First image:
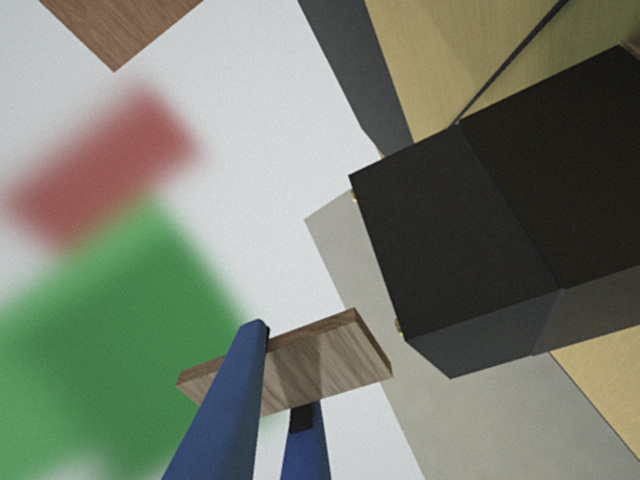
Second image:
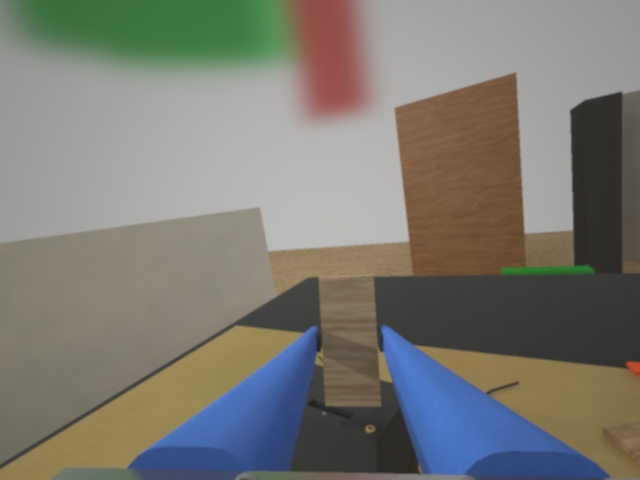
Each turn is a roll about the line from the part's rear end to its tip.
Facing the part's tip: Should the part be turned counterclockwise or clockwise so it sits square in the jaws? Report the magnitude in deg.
3 degrees clockwise
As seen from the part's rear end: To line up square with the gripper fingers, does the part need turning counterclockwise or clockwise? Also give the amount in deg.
3 degrees counterclockwise
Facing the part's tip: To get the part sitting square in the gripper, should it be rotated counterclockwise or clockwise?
clockwise
